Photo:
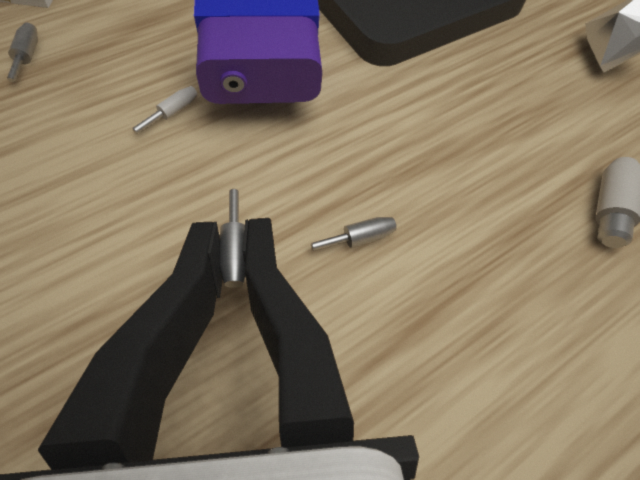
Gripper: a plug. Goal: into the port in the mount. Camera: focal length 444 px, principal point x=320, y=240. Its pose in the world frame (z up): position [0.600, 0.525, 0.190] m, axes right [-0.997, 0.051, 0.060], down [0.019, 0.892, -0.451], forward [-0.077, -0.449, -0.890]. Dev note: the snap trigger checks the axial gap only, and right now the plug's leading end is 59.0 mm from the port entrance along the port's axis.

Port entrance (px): x=233, y=84
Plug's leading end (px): x=233, y=190
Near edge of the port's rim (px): x=233, y=80
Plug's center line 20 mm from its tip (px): x=233, y=233
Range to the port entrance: 22.5 cm
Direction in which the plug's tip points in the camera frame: [-0.09, -0.89, 0.45]
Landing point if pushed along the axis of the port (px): x=233, y=85
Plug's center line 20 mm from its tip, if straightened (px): x=233, y=233
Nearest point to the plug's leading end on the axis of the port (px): x=233, y=189

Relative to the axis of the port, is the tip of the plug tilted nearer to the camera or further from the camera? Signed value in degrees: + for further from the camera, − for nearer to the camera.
0

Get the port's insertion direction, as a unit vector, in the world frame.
[0.04, -1.00, 0.00]

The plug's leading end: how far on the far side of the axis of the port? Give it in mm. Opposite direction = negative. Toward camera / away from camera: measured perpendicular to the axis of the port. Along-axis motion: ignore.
0.5

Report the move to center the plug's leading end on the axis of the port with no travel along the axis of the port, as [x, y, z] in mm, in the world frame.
[0.0, 0.0, 0.5]
